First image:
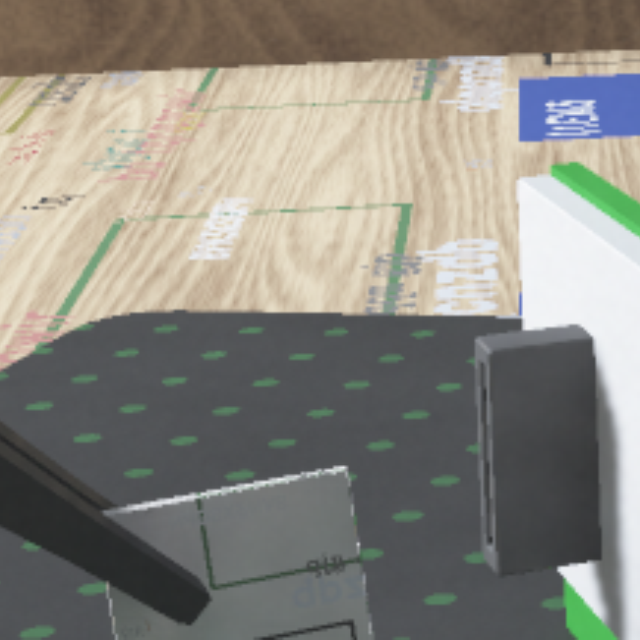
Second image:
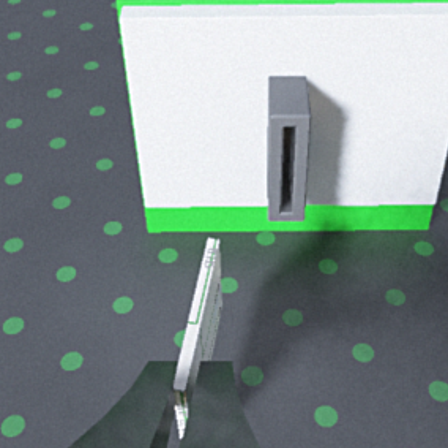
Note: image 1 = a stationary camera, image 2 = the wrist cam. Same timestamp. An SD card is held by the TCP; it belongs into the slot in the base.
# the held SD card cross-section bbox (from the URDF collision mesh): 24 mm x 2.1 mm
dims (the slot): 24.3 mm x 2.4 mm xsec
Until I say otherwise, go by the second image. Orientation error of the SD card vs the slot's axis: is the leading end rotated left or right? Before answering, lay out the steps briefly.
Leading end at (215, 272)
30 mm back along its center line: (185, 410)
If it were straight, that would be at (211, 404)
The difference has a component of 27.3 px left
At about 5.53 px/mm, that's 27.3 / 5.53 = 4.9 mm
Its back end leans asin(4.9 / 30) = 9° that way, so its leading end points right
Final answer: right

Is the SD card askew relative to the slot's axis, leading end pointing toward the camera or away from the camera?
toward

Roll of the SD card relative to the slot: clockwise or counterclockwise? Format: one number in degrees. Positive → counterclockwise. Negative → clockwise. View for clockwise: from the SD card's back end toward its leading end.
-1

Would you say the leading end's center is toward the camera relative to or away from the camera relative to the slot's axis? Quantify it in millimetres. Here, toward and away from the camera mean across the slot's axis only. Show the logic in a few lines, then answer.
The second image: leading end at (215, 272), slot at (288, 172)
The first image: leading end at (360, 553), slot at (485, 456)
Let g be the gap along the axis, d the offset away from the second image's camera, and s the offset to the right in the second image
s ≈ -15.5 mm
In the second image it looks 19.8 mm out along the axis: 0.68 g + 0.73 d + 0.05 s = 19.8
In the first image it looks 17.5 mm out along the axis: 0.98 g + 0.06 d - 0.21 s = 17.5
Solving: g = 13.6 mm, d = 15.5 mm
Final answer: away, 15.5 mm
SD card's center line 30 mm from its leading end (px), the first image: (125, 599)
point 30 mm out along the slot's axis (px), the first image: (248, 491)
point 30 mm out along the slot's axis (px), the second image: (296, 287)
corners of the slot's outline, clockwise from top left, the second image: (284, 127), (296, 127), (292, 213), (281, 213)
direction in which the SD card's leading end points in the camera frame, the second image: [0.16, -0.72, 0.67]
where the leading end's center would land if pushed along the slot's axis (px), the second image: (217, 224)
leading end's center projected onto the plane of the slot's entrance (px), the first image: (462, 537)
